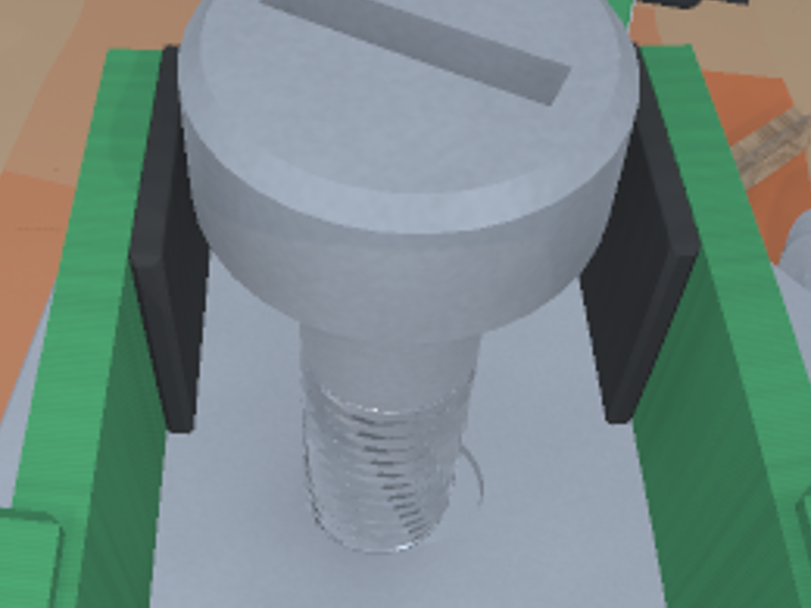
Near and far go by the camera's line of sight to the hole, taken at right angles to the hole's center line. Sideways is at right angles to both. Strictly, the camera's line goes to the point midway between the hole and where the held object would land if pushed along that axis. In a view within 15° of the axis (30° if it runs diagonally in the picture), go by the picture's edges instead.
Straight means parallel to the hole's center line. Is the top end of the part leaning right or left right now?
Left
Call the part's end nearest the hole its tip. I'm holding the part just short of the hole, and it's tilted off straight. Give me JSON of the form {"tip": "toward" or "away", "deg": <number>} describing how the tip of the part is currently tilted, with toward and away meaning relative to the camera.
{"tip": "away", "deg": 4}
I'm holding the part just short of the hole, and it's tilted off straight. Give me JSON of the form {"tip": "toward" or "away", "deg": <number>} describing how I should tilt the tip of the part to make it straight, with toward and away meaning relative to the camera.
{"tip": "toward", "deg": 4}
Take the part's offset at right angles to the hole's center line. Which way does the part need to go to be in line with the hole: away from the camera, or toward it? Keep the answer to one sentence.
It needs to go away from the camera.
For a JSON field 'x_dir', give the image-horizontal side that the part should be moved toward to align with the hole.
right
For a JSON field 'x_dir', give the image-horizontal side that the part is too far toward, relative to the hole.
left
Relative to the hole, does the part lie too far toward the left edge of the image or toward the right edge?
It lies too far toward the left edge.
